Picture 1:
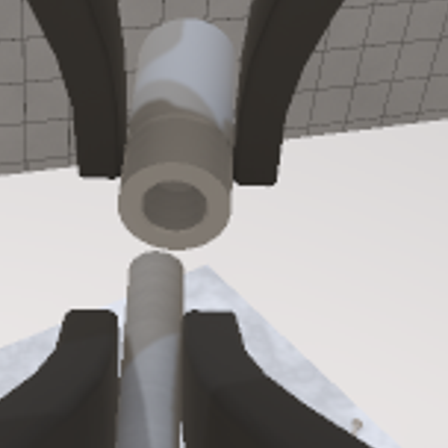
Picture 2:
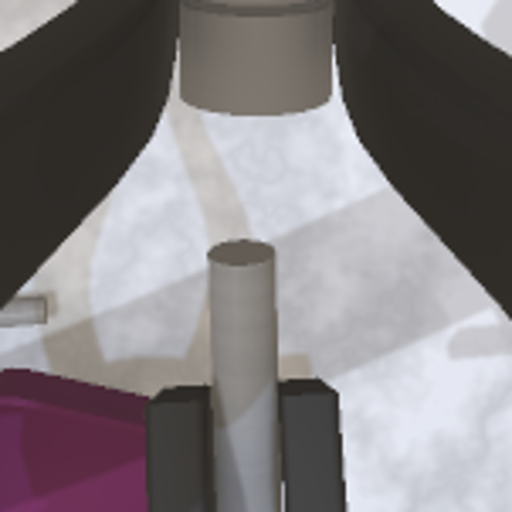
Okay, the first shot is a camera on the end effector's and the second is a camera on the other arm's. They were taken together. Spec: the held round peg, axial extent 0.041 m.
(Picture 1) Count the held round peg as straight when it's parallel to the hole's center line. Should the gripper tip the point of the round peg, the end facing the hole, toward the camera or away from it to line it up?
Toward the camera

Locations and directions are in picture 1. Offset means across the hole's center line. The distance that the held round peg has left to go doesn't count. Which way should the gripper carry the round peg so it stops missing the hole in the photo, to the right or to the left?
It should carry it to the right.

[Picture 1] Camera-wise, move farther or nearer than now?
Farther

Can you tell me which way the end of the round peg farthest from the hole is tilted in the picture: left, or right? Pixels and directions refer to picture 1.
Right

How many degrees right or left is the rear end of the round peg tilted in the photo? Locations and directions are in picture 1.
2° right.
